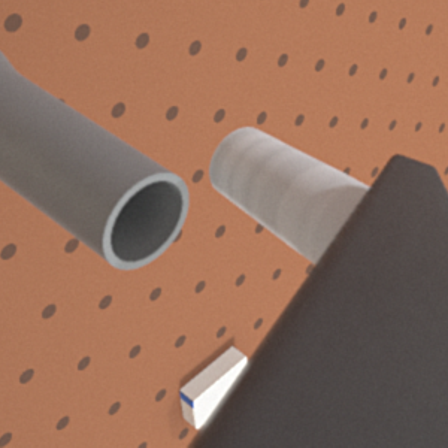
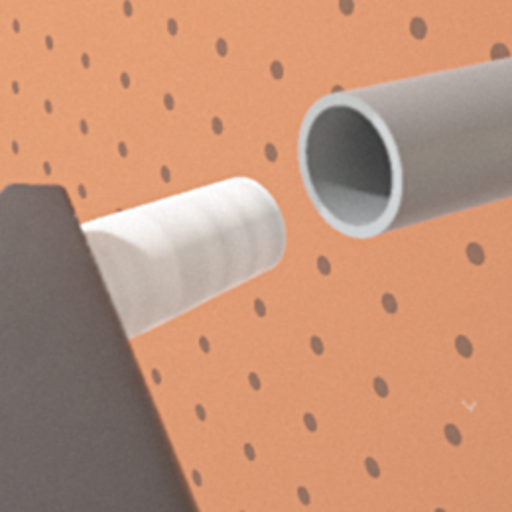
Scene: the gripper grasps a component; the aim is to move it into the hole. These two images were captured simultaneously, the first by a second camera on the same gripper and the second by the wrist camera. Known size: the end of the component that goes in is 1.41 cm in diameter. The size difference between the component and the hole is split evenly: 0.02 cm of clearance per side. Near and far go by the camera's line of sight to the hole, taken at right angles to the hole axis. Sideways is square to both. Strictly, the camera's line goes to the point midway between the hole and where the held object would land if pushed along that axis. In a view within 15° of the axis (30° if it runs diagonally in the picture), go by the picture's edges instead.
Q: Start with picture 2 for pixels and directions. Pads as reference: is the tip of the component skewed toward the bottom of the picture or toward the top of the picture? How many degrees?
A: up, 4°
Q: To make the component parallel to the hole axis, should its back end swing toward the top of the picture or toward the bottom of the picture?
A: up
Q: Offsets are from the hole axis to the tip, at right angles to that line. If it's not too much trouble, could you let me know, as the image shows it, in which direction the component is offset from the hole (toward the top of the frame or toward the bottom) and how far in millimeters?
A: Toward the bottom of the frame, 4.0 mm
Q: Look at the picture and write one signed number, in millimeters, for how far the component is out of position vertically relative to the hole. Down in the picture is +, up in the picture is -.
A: +4.0 mm
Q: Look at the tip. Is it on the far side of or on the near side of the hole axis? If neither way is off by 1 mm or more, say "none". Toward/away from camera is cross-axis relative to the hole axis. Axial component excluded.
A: far side
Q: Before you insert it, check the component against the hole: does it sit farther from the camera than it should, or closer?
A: Farther
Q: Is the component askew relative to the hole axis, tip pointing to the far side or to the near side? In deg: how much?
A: far side, 5°
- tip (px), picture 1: (238, 160)
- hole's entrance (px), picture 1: (147, 221)
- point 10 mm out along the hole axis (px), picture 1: (188, 250)
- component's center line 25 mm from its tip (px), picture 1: (338, 223)
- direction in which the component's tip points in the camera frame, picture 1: [-0.71, -0.31, 0.63]
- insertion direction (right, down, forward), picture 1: [-0.78, -0.36, 0.52]
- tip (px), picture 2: (249, 224)
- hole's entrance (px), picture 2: (347, 165)
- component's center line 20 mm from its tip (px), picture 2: (132, 271)
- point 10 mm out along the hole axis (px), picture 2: (282, 181)
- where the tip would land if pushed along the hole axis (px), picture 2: (268, 219)
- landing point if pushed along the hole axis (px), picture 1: (226, 153)
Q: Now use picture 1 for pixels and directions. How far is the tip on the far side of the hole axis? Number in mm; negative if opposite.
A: 7.2
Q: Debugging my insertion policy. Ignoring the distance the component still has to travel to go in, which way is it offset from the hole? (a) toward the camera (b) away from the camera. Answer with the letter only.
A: b
